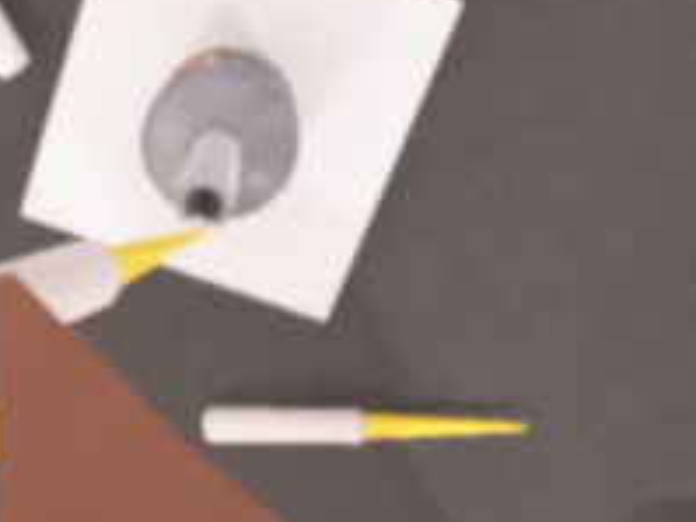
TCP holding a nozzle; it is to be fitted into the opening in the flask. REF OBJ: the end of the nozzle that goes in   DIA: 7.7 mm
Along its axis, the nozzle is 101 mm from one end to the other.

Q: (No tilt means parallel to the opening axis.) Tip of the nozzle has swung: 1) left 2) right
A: 2
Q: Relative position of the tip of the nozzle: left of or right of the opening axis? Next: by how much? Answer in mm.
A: 1 mm right
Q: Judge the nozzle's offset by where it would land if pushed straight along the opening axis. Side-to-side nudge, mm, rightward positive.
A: -1 mm
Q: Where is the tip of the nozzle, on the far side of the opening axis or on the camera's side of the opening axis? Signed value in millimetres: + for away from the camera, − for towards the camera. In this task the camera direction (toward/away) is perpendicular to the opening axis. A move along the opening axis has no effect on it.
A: 3
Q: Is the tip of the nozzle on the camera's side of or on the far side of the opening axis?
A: far side
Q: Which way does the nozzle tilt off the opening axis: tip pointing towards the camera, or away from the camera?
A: away
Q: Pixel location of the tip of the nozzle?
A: (203, 231)
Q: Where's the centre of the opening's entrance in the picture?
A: (203, 205)
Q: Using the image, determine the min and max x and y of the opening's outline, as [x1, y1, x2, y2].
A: [183, 186, 223, 225]
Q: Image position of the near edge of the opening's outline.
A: (208, 186)
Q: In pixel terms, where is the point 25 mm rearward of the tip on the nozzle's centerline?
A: (154, 249)
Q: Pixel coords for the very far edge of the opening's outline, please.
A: (199, 224)
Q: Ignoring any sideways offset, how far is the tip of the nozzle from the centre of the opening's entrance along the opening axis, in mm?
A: Unclear at this size: about 5 to 27 mm. A closer look would settle it.
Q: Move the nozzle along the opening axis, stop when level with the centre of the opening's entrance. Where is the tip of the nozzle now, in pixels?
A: (205, 221)
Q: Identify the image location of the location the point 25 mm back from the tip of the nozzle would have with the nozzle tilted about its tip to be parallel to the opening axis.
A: (194, 271)
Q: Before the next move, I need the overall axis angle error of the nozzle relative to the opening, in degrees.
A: 18
